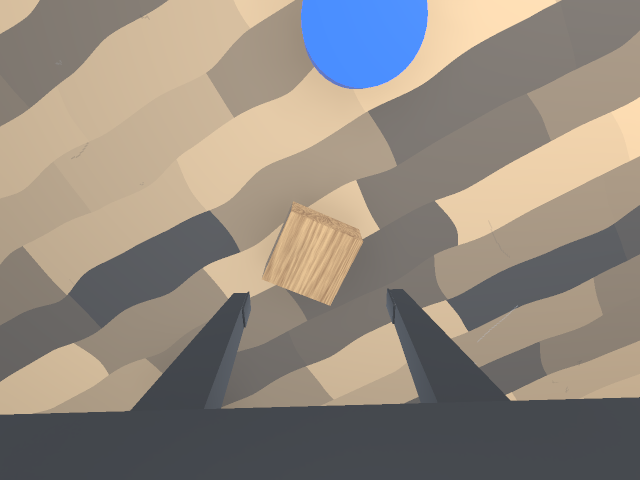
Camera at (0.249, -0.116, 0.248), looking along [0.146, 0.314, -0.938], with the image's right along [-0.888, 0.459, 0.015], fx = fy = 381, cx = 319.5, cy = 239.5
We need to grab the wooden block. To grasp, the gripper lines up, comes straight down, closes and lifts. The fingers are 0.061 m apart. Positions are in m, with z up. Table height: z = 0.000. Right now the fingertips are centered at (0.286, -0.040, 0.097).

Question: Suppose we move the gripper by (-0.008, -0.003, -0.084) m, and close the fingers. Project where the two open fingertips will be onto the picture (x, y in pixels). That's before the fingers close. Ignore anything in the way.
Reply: (277, 227) and (372, 225)

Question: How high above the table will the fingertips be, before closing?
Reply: 0.013 m

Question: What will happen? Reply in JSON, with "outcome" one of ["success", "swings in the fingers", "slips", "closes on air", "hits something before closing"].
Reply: {"outcome": "slips"}
